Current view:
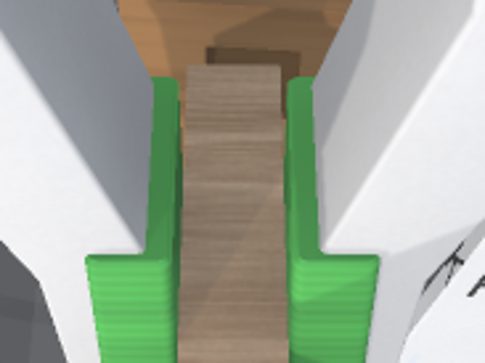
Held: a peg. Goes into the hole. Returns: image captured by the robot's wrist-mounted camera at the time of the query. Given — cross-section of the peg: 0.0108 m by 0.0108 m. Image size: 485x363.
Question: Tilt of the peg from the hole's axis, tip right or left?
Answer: left

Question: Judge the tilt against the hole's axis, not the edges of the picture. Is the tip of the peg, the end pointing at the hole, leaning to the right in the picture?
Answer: No

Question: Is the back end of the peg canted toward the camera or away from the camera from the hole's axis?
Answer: toward

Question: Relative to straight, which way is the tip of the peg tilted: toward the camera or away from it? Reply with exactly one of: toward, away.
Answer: away
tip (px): [233, 100]
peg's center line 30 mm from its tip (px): [233, 294]
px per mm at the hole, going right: 8.3
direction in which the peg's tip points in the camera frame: [0.00, -0.84, 0.54]
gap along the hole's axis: 3.0 mm
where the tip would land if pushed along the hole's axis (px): [235, 82]
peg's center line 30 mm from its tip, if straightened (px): [209, 309]
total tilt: 7 degrees
